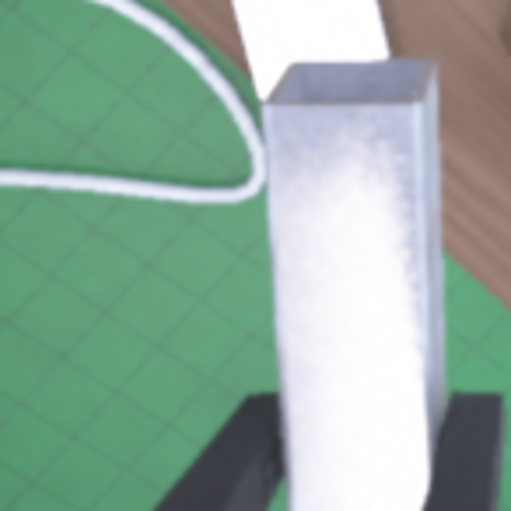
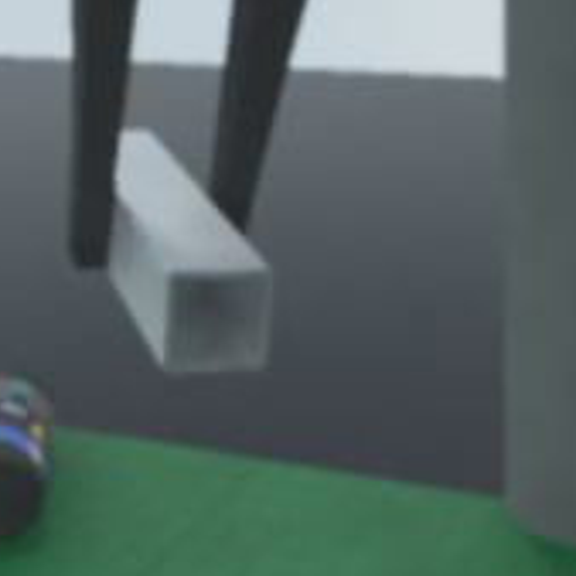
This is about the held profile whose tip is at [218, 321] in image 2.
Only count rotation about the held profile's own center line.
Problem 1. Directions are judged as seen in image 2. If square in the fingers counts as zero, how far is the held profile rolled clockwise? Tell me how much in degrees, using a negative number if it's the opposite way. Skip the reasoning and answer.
-4
